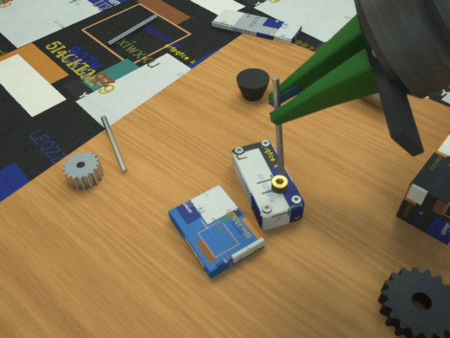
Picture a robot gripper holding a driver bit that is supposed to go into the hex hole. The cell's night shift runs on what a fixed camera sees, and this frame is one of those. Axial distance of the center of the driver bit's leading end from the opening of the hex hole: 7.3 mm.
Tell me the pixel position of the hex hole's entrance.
[279, 181]
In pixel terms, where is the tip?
[281, 174]
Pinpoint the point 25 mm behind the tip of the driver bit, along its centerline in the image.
[279, 144]
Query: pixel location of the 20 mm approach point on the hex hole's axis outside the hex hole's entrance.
[281, 162]
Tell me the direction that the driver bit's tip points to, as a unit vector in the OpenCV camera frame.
[0.13, 0.79, 0.59]
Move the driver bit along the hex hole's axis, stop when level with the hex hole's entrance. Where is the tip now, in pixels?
[281, 180]
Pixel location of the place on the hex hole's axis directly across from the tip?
[280, 174]
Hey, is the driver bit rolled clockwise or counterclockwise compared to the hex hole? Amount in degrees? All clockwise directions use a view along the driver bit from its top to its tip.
Hard to tell from this view: probably between 54 degrees clockwise and 9 degrees clockwise. A closer look or another angle would help.
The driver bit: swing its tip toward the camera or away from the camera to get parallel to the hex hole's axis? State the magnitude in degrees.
Away, 11 degrees
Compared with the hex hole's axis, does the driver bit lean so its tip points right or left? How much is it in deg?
Right, 7 degrees
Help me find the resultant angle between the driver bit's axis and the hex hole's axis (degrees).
13 degrees
